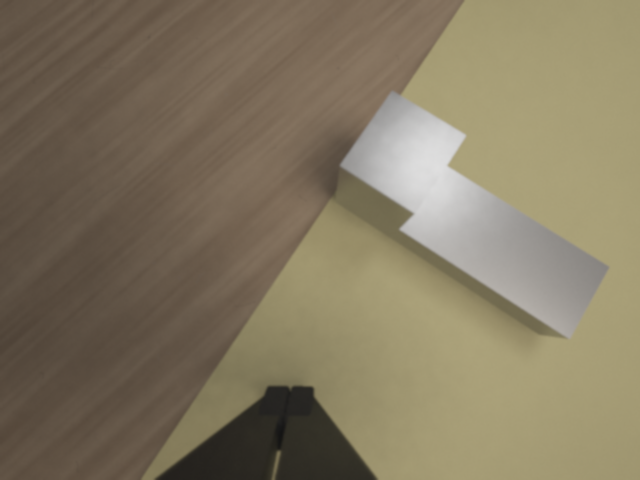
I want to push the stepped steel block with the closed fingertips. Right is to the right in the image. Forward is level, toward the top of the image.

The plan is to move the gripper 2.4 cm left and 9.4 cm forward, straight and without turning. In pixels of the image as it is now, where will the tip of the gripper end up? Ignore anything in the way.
[227, 120]

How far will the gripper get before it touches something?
All the way

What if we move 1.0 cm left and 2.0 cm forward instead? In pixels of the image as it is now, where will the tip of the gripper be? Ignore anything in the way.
[260, 331]

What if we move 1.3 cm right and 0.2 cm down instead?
[329, 395]

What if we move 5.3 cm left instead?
[123, 397]
